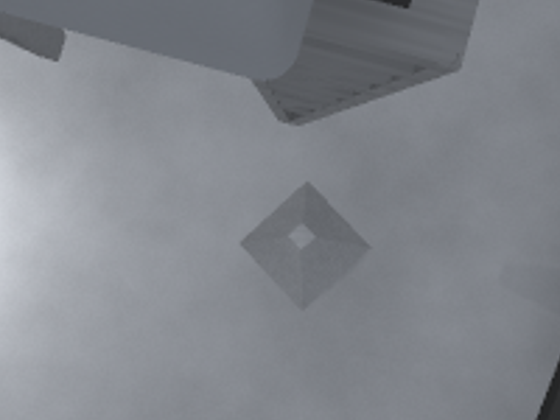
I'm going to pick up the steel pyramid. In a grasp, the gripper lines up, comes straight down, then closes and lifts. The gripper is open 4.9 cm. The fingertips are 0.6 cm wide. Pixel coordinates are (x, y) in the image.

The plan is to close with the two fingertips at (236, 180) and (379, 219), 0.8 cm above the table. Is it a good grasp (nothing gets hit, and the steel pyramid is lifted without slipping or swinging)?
No.
